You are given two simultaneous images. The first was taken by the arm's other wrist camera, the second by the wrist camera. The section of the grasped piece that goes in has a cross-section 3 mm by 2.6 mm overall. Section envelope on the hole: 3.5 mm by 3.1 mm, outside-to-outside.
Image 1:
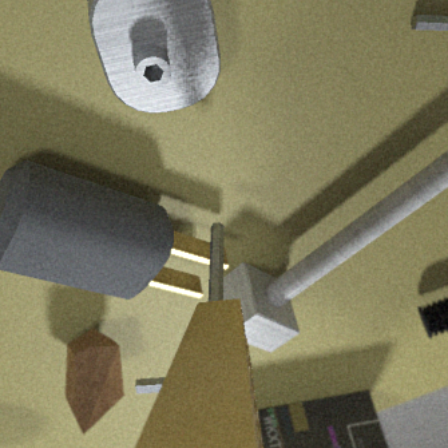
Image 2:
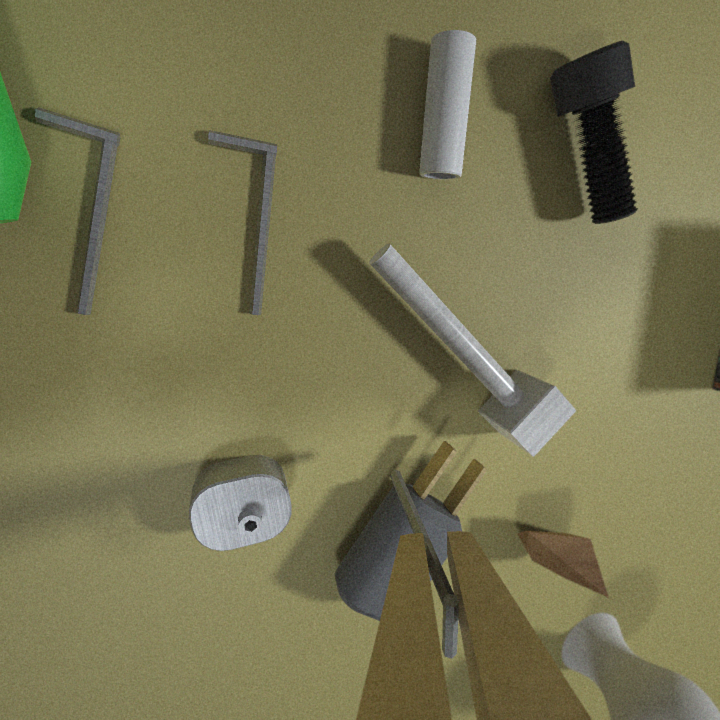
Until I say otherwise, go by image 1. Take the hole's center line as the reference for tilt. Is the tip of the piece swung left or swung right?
It's swung right.
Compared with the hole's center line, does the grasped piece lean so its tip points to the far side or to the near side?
far side
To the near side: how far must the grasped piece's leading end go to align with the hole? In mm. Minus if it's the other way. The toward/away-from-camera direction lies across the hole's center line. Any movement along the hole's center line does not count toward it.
+39.5
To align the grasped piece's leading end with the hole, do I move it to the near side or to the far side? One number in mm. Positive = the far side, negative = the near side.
-39.5
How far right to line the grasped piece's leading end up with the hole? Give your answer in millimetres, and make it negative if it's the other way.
-6.0
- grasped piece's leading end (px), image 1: (217, 226)
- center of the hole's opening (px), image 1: (153, 73)
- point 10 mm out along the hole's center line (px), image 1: (160, 110)
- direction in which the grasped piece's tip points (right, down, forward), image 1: [-0.01, -0.79, 0.61]
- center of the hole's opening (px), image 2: (250, 526)
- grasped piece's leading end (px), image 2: (394, 473)
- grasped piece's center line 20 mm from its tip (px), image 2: (418, 528)
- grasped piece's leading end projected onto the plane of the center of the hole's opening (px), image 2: (394, 473)
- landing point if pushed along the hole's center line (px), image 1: (217, 225)
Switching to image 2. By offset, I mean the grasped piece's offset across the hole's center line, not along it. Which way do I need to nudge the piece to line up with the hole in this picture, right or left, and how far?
Left, 39.8 mm
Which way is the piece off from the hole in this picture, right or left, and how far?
Right, 39.8 mm
